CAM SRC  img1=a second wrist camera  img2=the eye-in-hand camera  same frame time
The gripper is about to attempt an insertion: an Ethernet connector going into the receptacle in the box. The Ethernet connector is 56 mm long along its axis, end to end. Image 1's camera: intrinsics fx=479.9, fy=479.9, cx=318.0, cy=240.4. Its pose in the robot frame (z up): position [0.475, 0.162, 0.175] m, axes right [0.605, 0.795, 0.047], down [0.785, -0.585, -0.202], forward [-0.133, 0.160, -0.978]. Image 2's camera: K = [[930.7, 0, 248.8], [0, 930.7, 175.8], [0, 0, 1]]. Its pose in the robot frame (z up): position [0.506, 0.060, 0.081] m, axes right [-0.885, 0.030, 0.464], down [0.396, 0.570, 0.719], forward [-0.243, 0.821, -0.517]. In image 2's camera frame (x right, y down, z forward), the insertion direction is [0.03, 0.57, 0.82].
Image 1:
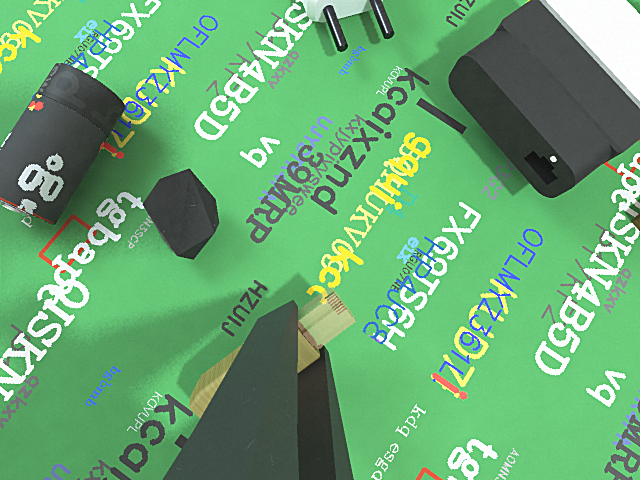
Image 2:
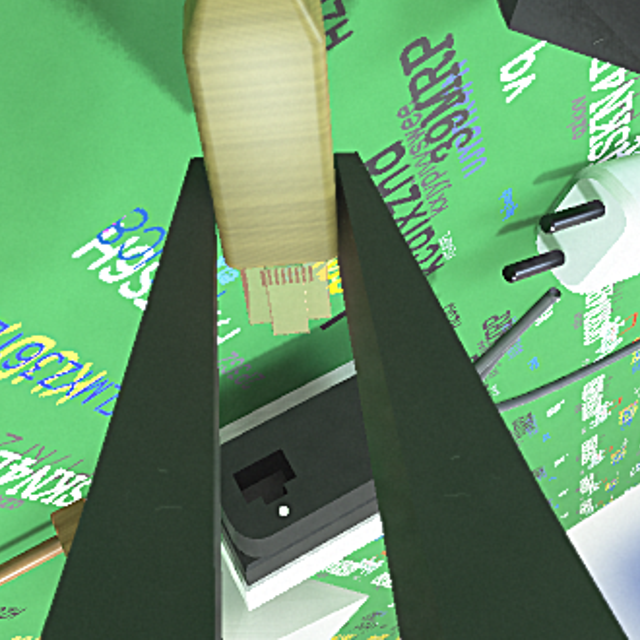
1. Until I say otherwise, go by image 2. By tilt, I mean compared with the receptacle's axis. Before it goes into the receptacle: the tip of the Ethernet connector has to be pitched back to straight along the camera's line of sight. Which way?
Away from the lens
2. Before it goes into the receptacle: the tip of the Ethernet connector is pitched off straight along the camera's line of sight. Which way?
Toward the lens
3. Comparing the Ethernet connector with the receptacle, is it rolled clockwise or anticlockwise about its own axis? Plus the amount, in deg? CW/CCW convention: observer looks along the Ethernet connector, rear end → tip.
Clockwise, 25°
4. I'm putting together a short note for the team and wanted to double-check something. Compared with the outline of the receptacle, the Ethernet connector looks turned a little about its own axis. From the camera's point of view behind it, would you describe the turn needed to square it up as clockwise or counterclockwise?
Counterclockwise
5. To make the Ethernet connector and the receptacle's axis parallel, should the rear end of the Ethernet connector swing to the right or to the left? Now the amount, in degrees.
Right, 5°
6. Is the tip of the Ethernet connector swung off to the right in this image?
Yes.
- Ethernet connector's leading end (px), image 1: (343, 303)
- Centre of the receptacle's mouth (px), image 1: (540, 168)
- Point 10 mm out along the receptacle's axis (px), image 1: (518, 185)
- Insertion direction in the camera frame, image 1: [0.79, -0.59, 0.16]
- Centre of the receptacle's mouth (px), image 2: (264, 475)
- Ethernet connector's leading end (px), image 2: (289, 303)
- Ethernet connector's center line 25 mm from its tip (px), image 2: (273, 182)
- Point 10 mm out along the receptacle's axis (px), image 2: (263, 460)
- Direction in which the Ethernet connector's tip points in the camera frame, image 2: [0.11, 0.71, 0.70]
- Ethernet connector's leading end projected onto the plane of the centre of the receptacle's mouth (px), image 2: (287, 475)
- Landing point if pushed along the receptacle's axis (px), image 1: (535, 155)
